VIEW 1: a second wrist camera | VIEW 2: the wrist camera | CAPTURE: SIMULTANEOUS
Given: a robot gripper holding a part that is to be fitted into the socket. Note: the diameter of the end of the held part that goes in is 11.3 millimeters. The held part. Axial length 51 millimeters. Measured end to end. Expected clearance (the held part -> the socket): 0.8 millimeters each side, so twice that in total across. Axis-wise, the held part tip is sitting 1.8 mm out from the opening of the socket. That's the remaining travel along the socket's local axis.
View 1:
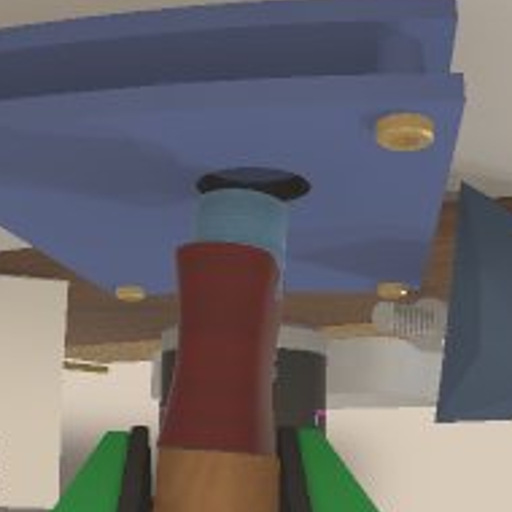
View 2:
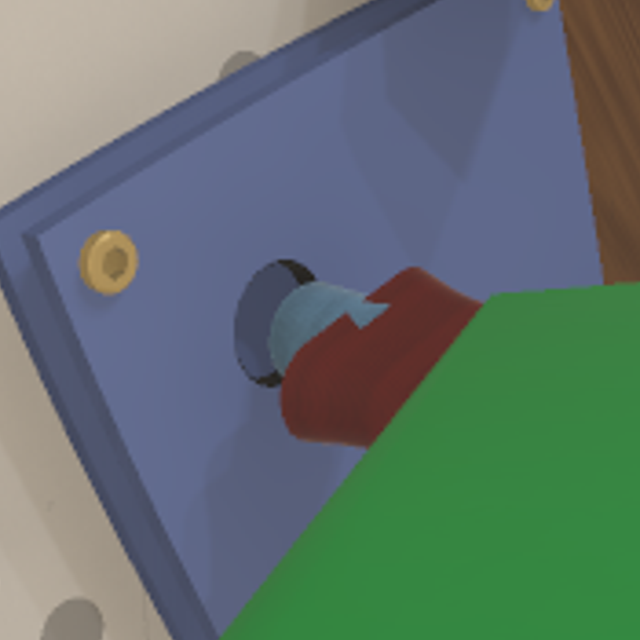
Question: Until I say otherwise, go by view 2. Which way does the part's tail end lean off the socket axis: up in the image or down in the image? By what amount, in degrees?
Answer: Down, 5°
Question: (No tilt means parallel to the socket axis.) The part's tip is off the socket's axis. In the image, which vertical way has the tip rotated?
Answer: Up
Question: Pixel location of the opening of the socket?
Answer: [280, 323]
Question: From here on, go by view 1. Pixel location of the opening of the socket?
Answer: [253, 187]
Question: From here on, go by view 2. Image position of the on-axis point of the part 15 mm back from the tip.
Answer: [411, 368]
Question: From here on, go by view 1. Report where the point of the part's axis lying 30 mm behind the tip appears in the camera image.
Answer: [220, 455]
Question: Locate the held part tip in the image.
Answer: [241, 205]
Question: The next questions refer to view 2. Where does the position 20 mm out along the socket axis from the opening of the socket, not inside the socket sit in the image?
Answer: [429, 356]
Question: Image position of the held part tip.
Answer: [306, 332]
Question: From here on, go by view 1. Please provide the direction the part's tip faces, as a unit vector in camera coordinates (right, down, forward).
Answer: [0.08, -0.97, 0.23]
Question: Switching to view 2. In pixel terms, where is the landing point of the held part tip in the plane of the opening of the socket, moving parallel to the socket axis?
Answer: [294, 329]
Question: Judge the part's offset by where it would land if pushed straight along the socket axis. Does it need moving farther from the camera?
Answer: No.
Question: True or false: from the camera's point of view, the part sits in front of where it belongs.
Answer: False
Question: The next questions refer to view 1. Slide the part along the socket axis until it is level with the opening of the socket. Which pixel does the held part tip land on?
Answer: [241, 191]
